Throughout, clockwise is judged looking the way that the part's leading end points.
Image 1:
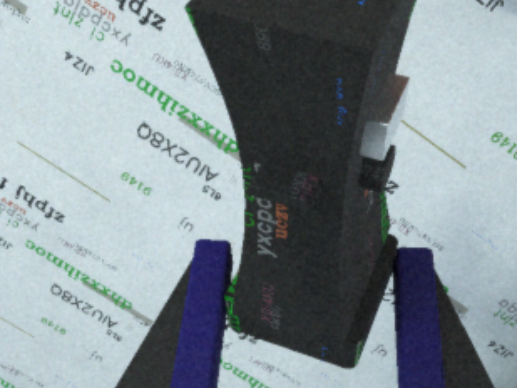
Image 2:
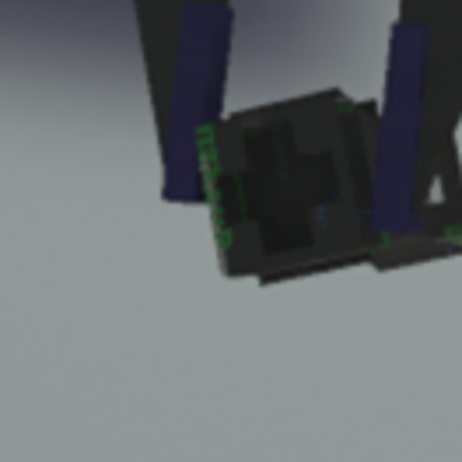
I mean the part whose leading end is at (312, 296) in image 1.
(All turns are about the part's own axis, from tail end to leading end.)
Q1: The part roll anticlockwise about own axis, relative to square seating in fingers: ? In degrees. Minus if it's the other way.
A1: -18.6

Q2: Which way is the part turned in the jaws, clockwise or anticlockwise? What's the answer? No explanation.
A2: clockwise
